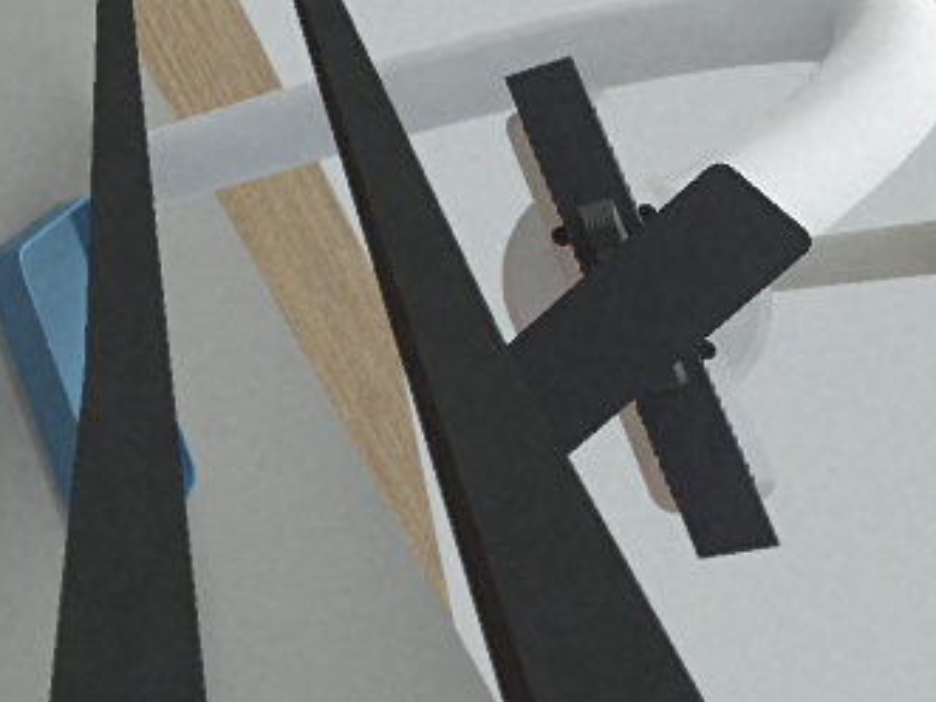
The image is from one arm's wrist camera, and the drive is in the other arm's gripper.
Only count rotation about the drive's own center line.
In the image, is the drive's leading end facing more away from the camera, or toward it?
Toward
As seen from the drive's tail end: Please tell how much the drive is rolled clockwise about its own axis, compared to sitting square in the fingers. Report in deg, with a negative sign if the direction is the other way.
26
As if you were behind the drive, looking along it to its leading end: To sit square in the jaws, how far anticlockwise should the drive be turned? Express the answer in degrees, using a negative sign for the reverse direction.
26
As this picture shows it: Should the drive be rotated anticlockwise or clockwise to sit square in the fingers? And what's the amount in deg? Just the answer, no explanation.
Clockwise, 26°
